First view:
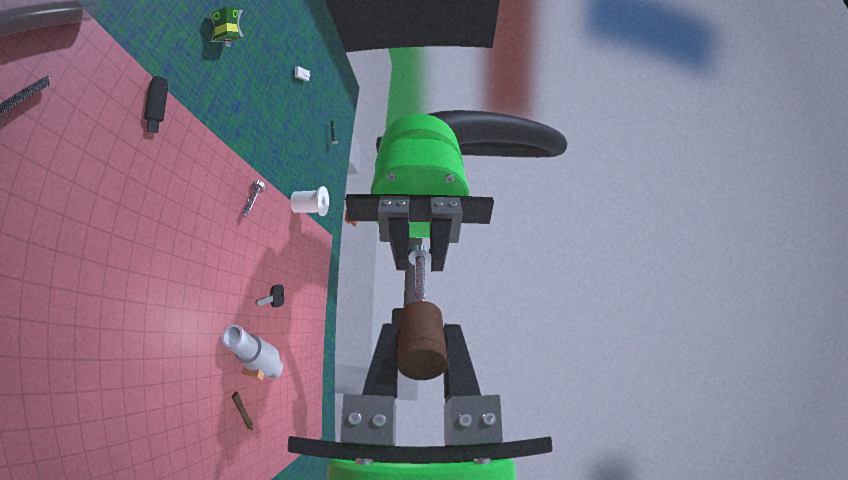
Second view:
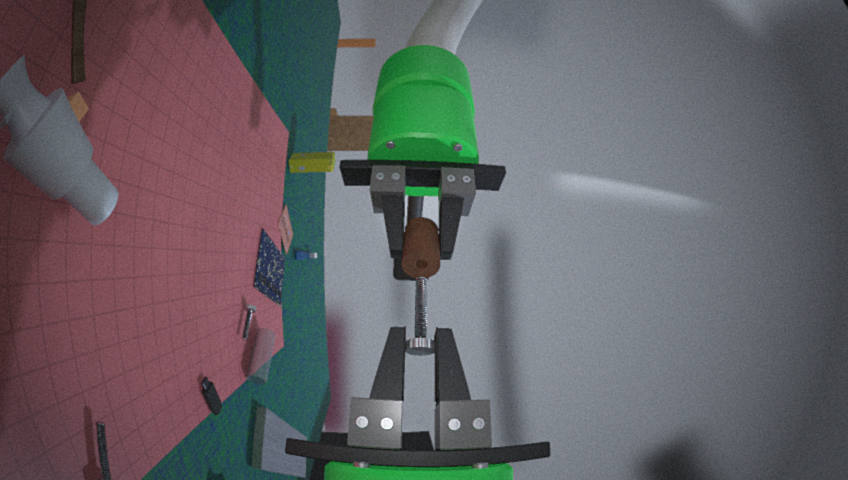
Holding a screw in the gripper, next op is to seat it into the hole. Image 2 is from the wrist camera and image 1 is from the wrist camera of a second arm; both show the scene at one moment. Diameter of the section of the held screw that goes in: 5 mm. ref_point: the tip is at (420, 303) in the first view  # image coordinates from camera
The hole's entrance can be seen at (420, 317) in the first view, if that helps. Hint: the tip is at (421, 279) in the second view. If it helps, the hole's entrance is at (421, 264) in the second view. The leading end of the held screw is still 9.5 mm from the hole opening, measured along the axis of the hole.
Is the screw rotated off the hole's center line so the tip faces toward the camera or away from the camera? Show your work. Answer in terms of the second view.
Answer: If it were straight, the screw would be seen about 45° from end-on
It's seen about 59° from end-on
Its back end leans 59 - 45 = 14° away from the camera, so its tip points toward the camera
=> toward
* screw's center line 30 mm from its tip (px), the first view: (420, 256)
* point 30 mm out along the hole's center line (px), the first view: (419, 277)
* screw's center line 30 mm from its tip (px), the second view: (420, 345)
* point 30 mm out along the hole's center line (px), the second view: (420, 316)
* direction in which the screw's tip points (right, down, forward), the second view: [0.02, -0.82, 0.58]
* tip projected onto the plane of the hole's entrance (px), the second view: (421, 264)
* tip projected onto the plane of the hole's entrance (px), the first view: (420, 317)
